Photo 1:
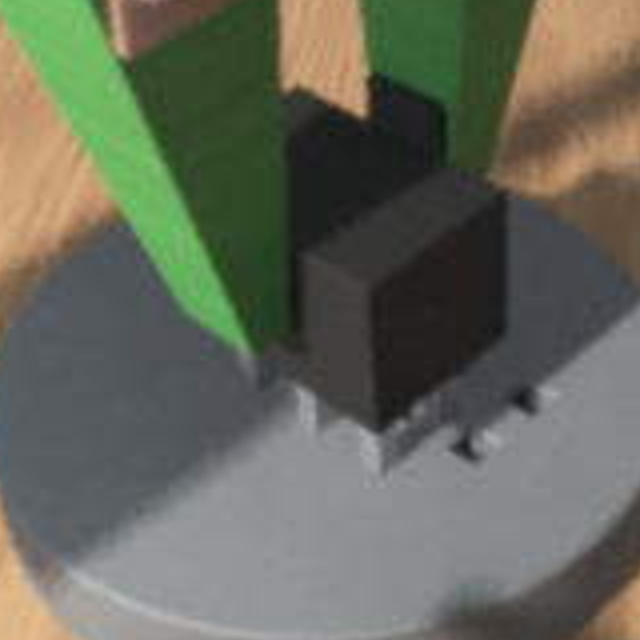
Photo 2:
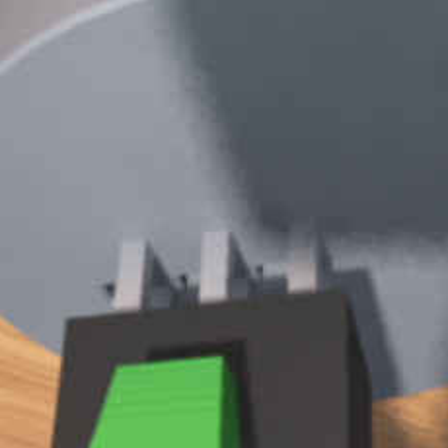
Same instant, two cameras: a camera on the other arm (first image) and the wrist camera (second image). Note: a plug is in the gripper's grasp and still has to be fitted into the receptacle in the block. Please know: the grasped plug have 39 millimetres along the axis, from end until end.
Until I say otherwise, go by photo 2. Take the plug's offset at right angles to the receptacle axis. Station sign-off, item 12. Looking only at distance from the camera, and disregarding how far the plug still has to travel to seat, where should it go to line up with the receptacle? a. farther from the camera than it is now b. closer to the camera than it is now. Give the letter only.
a

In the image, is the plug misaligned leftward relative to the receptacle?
No
